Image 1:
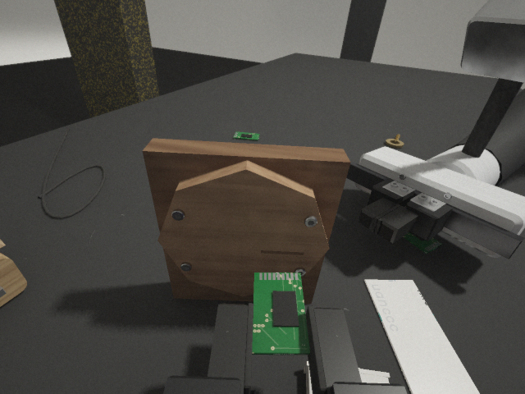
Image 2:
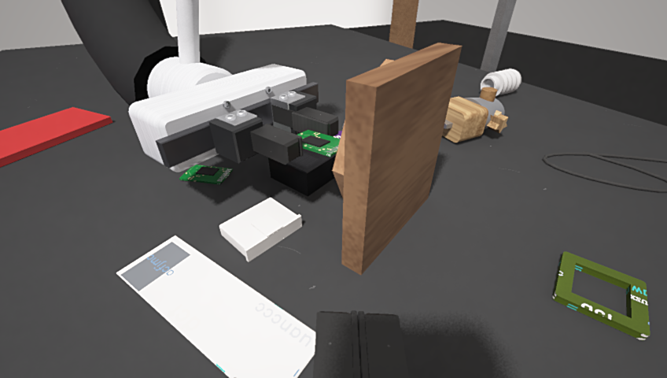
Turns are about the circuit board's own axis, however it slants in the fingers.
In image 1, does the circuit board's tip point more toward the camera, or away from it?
Away

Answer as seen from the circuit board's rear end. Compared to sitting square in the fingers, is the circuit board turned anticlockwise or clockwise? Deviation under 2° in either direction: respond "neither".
Anticlockwise

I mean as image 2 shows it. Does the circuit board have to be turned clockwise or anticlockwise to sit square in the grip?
Anticlockwise

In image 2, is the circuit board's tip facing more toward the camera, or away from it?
Toward
